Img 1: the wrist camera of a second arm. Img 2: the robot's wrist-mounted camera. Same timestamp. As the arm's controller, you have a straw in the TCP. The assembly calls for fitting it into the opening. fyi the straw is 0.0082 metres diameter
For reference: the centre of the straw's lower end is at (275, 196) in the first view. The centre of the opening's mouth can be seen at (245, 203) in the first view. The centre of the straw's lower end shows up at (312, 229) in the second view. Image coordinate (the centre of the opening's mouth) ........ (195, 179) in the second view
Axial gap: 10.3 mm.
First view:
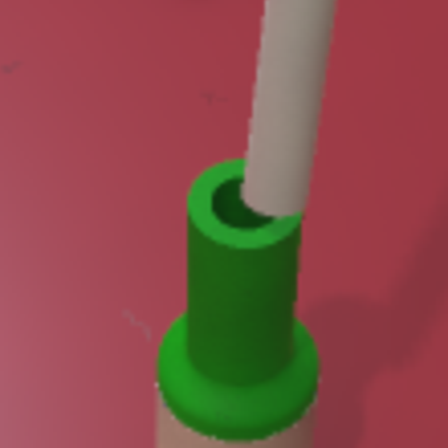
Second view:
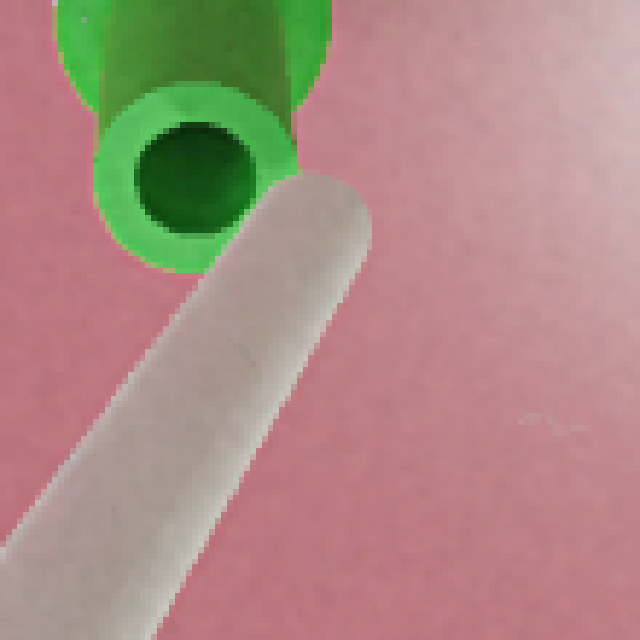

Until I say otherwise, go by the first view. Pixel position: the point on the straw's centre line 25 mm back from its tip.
(297, 28)
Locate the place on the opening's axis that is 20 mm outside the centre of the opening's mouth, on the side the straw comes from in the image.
(250, 99)
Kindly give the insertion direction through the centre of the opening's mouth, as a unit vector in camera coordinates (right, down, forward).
[-0.12, 0.58, 0.81]
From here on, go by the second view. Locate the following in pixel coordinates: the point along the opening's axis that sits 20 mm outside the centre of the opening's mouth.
(197, 286)
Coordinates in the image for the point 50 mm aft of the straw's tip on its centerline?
(182, 430)
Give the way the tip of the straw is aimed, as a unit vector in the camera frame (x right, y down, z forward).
[0.26, -0.19, 0.95]
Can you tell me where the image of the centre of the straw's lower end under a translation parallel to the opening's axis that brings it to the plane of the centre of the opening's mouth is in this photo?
(307, 176)
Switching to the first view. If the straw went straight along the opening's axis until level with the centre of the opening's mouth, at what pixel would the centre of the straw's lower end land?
(272, 248)
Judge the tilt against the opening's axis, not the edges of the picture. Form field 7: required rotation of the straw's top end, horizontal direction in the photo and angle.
Left, 3°
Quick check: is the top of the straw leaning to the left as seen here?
No.
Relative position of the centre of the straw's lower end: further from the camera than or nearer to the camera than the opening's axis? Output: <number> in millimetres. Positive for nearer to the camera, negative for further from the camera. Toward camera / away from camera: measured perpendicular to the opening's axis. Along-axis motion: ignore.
7.2
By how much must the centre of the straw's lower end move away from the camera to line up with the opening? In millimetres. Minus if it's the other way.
7.2
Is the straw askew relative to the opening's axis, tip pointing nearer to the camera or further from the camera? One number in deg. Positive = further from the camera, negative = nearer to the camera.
-13
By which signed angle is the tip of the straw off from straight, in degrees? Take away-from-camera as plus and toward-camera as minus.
-13°
